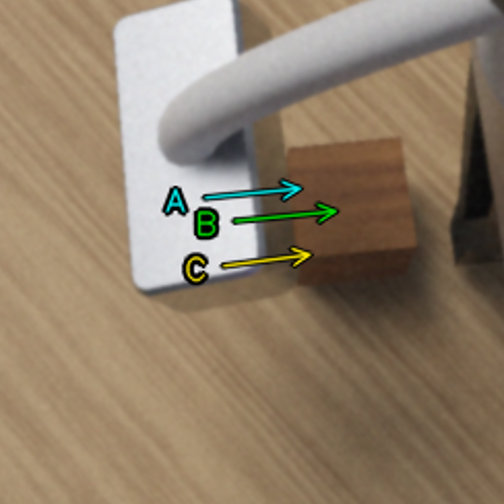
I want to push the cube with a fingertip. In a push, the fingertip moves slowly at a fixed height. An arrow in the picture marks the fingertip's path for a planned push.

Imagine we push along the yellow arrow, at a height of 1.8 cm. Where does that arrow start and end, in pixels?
From (223, 265) to (309, 254)

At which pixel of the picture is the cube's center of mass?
(347, 213)

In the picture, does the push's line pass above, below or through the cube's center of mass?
Below it

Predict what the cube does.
It slides, and turns counterclockwise by about 15° (seen from above).
